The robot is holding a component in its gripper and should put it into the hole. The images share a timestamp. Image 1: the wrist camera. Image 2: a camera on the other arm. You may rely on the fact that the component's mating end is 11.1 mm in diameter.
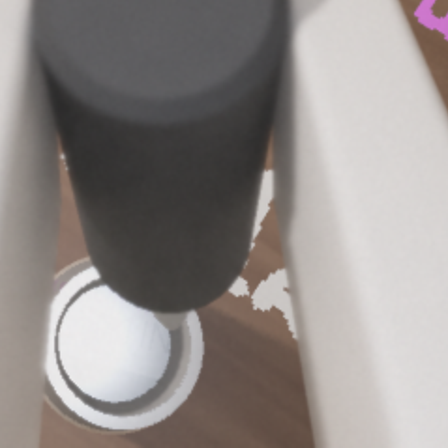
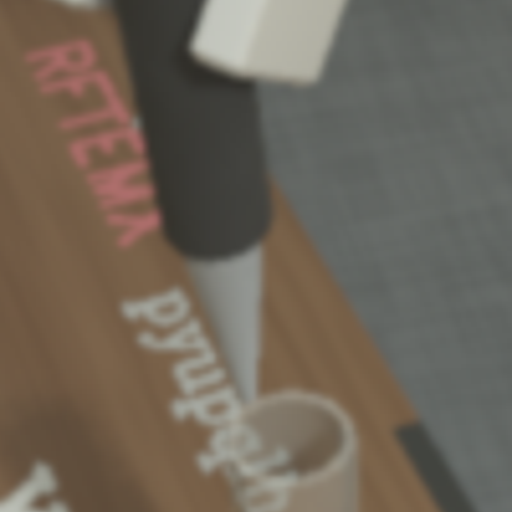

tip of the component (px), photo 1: [171, 319]
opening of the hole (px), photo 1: [122, 344]
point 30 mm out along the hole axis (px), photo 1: [132, 345]
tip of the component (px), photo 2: [247, 397]
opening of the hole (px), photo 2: [290, 437]
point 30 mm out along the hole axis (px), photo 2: [282, 274]
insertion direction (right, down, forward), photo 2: [0.04, 0.66, 0.75]
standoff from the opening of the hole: 7 mm
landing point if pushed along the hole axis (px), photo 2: [250, 435]
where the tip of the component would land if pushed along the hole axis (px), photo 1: [167, 320]
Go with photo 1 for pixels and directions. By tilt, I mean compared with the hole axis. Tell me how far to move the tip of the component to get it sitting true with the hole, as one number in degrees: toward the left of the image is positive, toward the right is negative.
3.7°
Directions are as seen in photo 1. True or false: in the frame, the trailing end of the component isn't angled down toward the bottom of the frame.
True
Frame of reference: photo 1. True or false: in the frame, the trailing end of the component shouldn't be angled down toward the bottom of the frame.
False
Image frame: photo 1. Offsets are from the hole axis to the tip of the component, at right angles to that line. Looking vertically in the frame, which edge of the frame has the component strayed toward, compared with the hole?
The top edge
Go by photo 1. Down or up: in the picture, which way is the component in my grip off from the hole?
up
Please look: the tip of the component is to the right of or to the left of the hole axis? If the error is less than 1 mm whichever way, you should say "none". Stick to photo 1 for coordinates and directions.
right
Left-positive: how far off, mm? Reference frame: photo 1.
-5 mm
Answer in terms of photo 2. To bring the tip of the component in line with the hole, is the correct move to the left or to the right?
right
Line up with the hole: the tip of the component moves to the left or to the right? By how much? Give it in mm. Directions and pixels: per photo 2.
6 mm right
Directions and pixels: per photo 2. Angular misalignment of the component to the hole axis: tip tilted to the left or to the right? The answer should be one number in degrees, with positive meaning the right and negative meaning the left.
3.1
